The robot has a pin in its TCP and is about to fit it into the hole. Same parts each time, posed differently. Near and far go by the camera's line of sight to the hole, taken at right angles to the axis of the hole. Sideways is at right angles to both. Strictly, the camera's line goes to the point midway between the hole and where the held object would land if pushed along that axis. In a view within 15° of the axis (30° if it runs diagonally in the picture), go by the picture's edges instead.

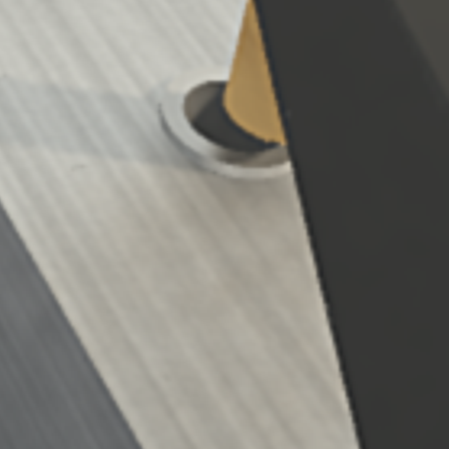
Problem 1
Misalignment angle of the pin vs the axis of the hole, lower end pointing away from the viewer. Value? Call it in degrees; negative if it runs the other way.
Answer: -2

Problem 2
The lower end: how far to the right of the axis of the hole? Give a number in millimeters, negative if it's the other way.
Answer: +2.7

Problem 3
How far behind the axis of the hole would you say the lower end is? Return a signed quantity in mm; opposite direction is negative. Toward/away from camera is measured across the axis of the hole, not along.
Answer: -1.4
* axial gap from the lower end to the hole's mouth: 2.5 mm

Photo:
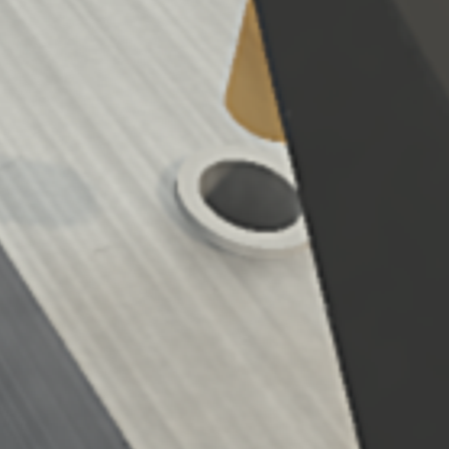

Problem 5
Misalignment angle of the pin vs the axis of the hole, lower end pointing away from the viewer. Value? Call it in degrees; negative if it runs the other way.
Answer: 0

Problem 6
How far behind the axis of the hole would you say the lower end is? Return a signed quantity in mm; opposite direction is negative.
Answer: -1.5
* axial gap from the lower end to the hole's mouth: 10.2 mm
